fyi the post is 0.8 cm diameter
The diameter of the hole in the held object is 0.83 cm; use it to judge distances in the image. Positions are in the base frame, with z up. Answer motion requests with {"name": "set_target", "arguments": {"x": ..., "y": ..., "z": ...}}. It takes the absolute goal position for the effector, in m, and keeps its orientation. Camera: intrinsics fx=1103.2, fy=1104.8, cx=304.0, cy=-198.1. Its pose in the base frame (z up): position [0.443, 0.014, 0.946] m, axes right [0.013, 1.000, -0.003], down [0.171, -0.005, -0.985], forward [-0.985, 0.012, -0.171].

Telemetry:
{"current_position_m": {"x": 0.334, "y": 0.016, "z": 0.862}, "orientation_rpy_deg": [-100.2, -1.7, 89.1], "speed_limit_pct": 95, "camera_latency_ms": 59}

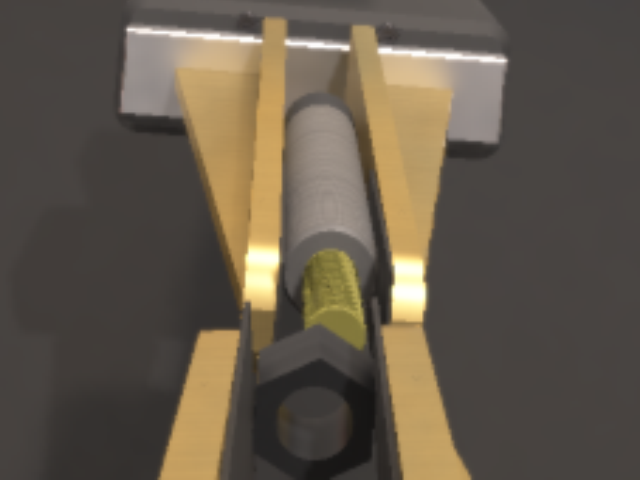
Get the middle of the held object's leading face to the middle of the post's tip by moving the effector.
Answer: {"name": "set_target", "arguments": {"x": 0.320, "y": 0.019, "z": 0.857}}
